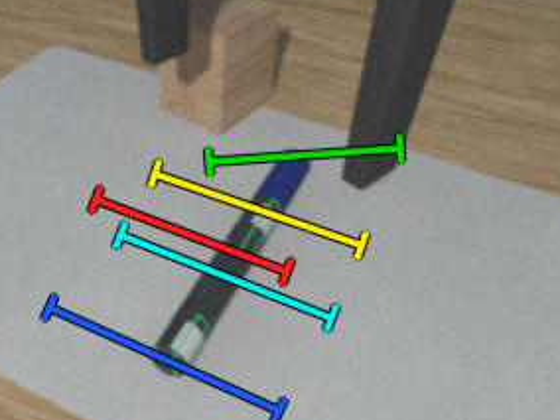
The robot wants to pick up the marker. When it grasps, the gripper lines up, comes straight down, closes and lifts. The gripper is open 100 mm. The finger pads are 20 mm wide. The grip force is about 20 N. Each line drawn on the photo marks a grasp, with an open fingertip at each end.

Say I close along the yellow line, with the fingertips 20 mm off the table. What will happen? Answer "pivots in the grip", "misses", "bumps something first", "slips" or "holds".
misses
